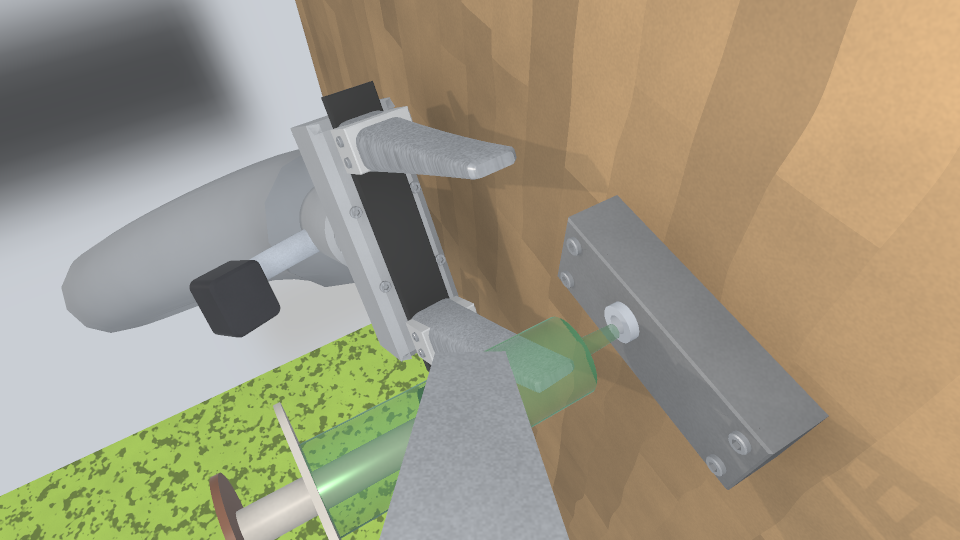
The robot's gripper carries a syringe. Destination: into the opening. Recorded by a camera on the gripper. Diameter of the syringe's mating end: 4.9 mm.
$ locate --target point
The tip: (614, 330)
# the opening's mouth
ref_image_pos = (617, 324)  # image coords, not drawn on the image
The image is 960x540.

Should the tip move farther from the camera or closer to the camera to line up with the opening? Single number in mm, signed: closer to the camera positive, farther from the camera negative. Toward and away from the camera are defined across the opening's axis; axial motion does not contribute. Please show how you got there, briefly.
Tip at (614, 330), opening at (617, 324)
Gap along the axis ≈ 1.2 mm
Pushed straight in, it lands at (618, 328)
Its miss has a component of 1.1 px farther from the camera
Scale that way ≈ 1.78 px/mm
Offset = 1.1 / 1.78 = 0.6 mm
So: 0.6
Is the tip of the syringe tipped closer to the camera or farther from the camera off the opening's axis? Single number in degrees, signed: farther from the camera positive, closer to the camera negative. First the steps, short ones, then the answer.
Tip at (614, 330)
50 mm back along its center line: (438, 426)
If it were straight, that would be at (435, 427)
The difference has a component of 2.0 px closer to the camera
At about 0.5 px/mm, that's 2.0 / 0.5 = 4.0 mm
Its rear end leans asin(4.0 / 50) = 5° that way, so its tip points farther from the camera
So: 5
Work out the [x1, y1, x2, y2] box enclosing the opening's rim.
[610, 315, 623, 334]
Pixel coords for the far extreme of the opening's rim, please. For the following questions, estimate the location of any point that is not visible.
(613, 326)
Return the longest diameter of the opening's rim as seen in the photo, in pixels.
21 px
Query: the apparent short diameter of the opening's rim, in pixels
9 px
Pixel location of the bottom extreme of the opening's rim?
(622, 333)
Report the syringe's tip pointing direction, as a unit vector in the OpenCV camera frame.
[0.85, -0.38, 0.37]
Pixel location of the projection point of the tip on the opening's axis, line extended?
(613, 326)
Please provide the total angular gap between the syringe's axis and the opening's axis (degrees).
4°
